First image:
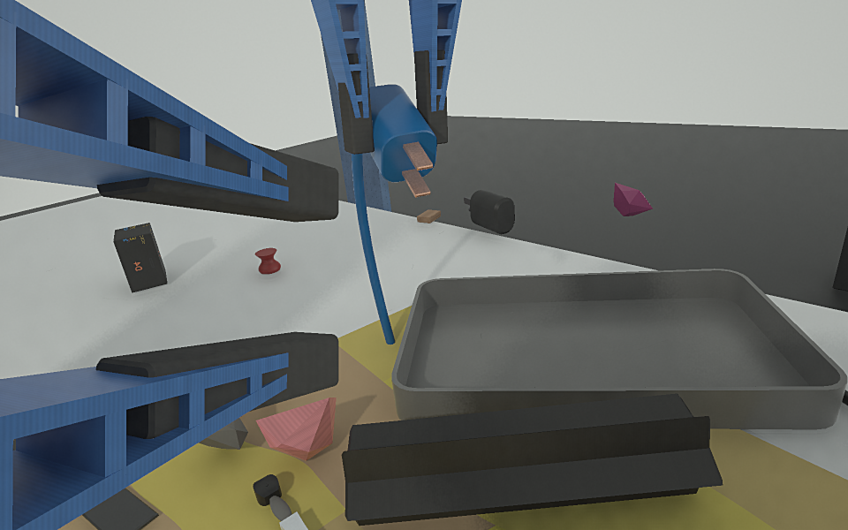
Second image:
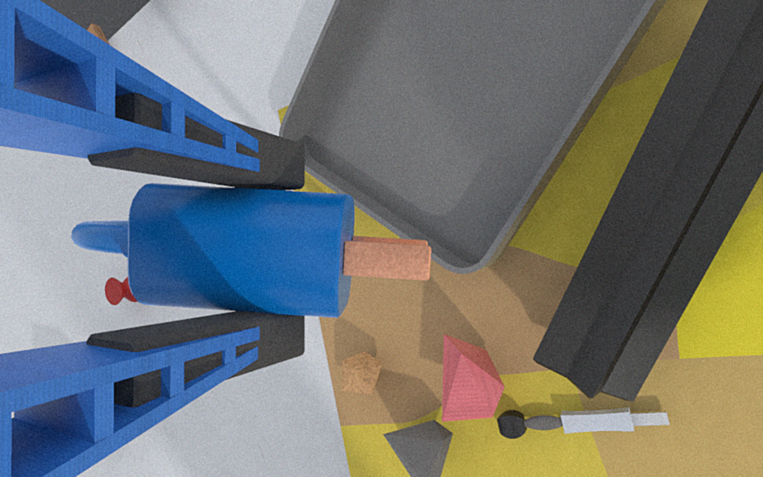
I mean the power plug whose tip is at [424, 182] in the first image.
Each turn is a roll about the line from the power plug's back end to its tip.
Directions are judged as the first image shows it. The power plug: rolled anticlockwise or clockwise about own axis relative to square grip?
anticlockwise
